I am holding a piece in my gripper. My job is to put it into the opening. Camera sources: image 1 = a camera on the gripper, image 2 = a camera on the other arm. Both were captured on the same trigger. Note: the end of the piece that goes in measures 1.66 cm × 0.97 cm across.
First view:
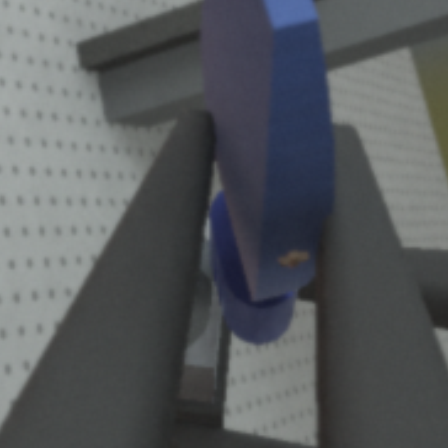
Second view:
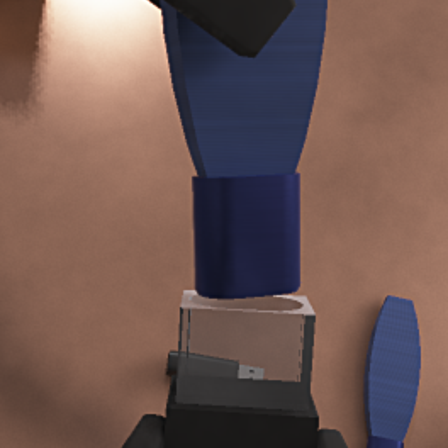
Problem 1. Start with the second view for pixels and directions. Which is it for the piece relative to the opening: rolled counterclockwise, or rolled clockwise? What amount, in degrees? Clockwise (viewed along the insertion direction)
counterclockwise, 20°
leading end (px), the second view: (247, 291)
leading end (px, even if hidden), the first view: (251, 285)
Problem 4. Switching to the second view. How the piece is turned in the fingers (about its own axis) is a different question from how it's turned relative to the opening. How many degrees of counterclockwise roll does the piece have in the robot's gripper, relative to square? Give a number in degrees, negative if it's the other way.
20
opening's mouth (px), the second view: (246, 301)
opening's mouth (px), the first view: (170, 284)
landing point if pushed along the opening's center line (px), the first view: (250, 296)
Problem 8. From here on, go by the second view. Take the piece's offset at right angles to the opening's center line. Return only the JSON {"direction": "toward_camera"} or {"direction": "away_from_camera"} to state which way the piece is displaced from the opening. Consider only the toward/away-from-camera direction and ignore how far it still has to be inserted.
{"direction": "toward_camera"}
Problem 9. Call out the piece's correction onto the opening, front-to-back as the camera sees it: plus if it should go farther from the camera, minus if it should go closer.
+11.4 mm
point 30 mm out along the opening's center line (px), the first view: (165, 193)
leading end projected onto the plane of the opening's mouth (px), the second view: (246, 317)
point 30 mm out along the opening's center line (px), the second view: (256, 120)
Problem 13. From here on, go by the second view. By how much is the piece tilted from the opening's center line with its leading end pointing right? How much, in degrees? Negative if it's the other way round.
4
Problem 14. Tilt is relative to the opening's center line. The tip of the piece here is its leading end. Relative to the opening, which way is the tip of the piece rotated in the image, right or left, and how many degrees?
Right, 4 degrees
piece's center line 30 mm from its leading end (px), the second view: (245, 91)
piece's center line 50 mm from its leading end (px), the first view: (261, 140)
